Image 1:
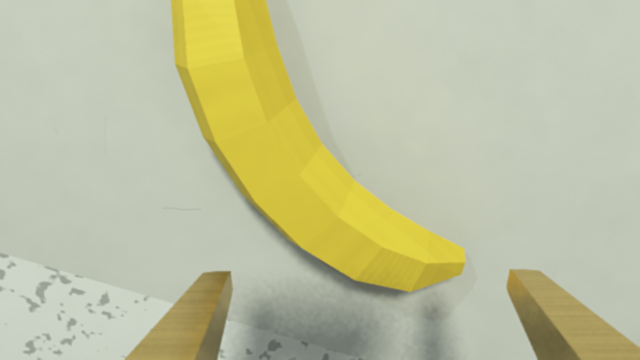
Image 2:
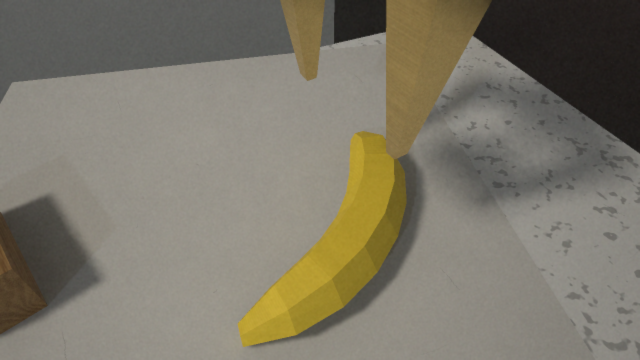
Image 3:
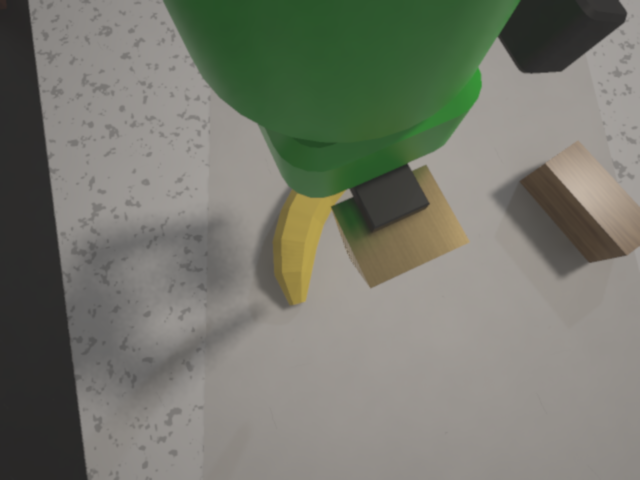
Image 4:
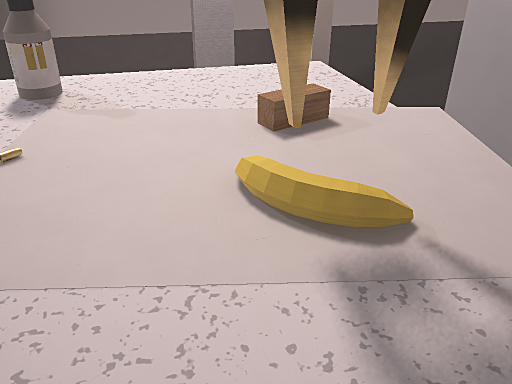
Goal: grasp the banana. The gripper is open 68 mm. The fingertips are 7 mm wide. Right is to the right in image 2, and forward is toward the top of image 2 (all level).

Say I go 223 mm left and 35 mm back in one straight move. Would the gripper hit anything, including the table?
No
